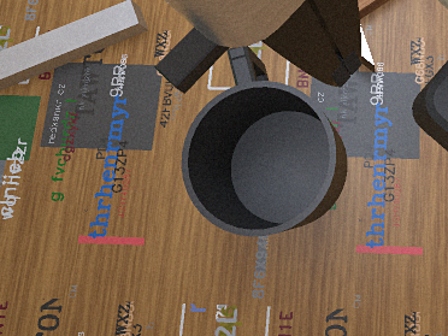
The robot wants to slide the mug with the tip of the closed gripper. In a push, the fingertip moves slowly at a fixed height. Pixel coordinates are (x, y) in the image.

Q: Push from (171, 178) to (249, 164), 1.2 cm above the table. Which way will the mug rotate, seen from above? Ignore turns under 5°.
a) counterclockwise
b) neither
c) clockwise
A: b

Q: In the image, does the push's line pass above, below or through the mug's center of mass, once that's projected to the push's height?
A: Through it

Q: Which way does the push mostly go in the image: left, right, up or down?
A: right
